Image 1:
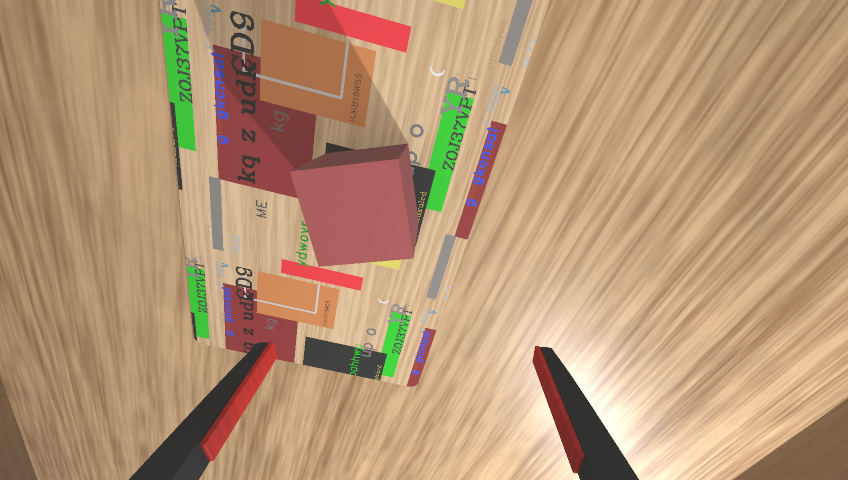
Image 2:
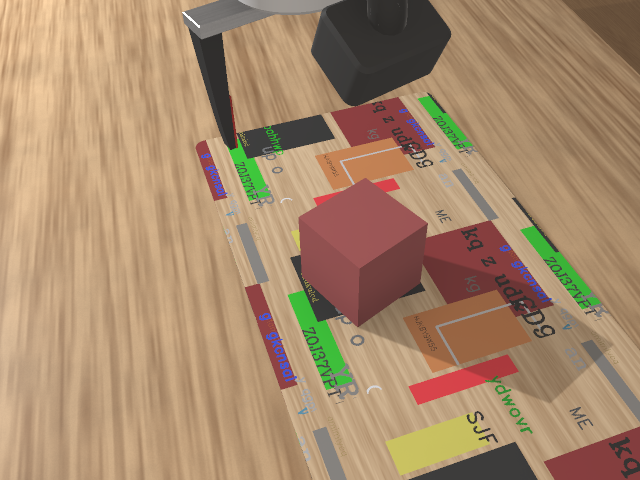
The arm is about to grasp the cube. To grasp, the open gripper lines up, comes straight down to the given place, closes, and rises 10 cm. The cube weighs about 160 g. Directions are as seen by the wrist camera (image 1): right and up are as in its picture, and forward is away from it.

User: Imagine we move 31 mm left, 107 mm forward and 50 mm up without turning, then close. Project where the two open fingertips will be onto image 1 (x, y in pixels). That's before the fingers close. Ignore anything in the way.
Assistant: [308, 214] and [426, 214]

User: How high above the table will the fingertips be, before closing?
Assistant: 24 mm

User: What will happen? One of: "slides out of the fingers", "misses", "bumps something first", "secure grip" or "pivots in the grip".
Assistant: secure grip
